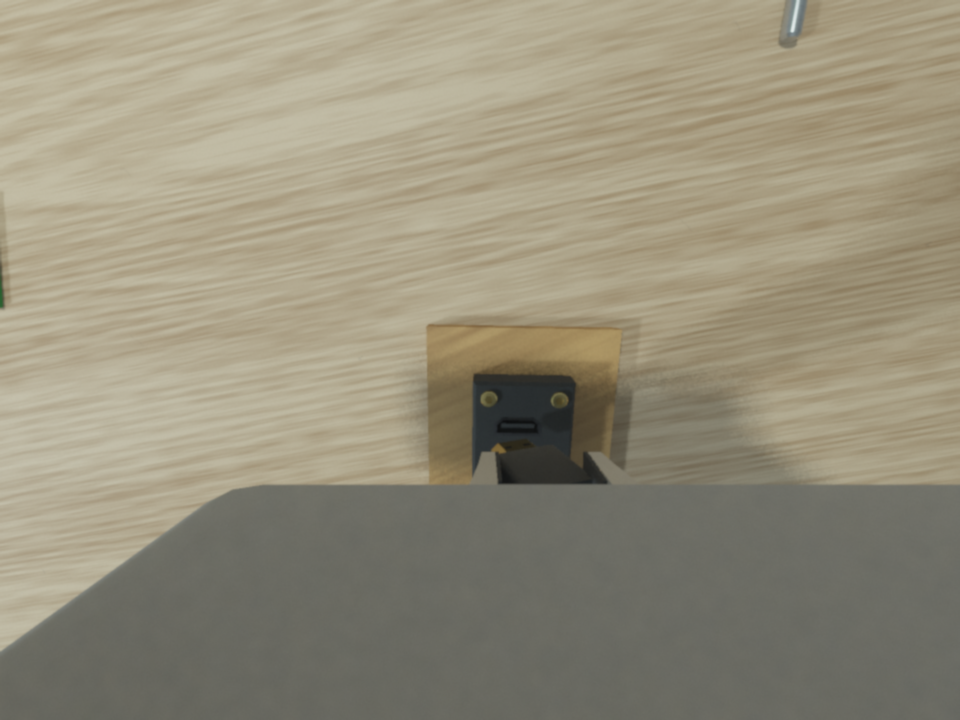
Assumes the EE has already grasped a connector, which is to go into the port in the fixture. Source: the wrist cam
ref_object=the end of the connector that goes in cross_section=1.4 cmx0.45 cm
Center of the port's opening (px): (517, 426)
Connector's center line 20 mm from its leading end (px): (542, 477)
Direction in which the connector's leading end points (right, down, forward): [-0.35, -0.22, 0.91]
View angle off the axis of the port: 23°
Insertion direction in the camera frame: [0.01, -0.24, 0.97]
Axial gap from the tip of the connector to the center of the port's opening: 8.6 mm
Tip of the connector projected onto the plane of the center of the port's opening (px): (510, 435)
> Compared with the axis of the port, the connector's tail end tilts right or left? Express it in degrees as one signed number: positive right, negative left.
+21
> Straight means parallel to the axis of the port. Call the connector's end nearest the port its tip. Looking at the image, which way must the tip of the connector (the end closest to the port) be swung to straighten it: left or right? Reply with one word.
right
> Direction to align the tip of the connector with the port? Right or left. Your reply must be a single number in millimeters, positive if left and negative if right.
-3.0
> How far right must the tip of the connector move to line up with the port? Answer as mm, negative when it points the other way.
+3.0
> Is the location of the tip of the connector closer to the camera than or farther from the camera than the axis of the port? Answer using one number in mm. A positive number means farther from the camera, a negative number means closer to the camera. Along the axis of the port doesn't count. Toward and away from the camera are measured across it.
+2.8
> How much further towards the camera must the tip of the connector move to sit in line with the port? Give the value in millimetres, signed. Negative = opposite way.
+2.8
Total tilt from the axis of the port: 21°
